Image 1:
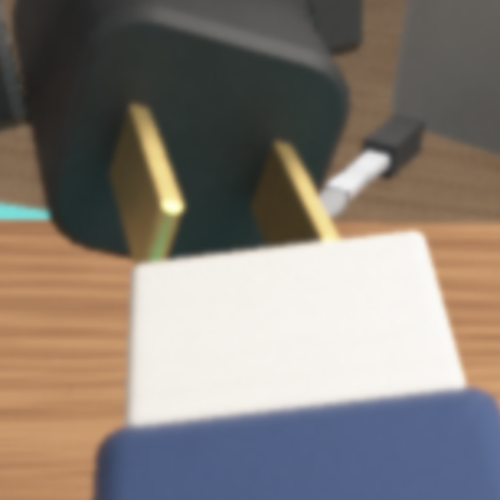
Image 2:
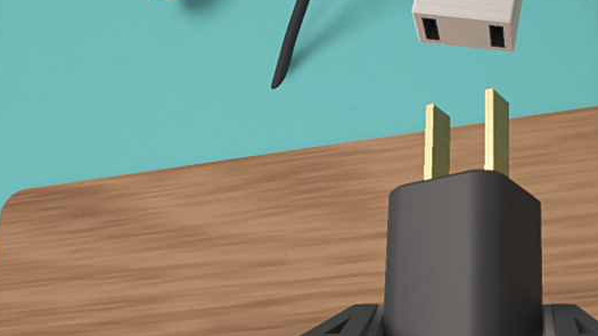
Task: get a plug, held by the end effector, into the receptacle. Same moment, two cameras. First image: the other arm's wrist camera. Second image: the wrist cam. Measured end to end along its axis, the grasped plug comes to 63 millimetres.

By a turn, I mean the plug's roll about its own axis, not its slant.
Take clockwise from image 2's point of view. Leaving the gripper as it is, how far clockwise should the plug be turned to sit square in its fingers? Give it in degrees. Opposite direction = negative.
+28

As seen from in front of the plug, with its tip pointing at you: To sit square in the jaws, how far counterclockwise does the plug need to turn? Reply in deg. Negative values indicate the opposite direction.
+28

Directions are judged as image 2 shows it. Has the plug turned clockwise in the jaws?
No

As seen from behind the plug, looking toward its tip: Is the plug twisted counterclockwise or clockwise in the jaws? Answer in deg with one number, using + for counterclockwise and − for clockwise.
+28

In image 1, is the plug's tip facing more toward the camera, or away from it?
Toward
